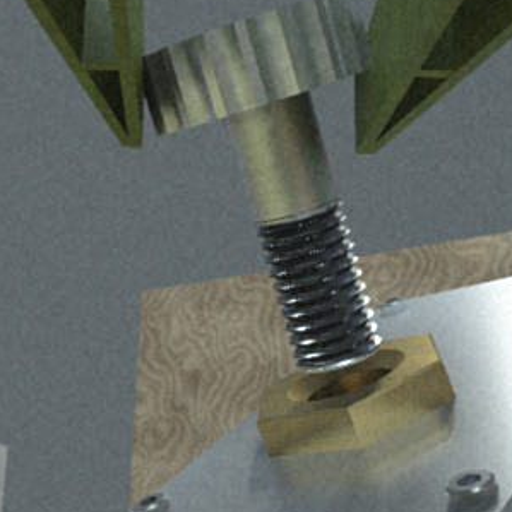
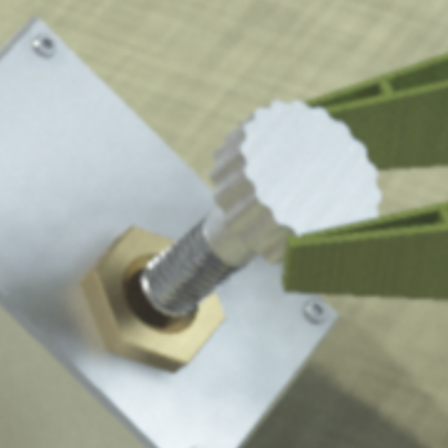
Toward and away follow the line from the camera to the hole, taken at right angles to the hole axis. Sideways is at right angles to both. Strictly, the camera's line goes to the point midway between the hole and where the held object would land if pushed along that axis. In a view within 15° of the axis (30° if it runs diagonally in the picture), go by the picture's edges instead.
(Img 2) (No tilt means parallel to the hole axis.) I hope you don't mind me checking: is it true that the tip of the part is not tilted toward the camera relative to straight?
No
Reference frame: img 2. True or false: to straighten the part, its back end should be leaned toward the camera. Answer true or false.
true
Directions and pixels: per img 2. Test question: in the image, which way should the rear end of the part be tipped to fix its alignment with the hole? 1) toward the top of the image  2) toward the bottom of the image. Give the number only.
2
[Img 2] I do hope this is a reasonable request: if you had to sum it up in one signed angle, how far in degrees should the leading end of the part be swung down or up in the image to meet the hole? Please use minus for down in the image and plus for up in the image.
+2°
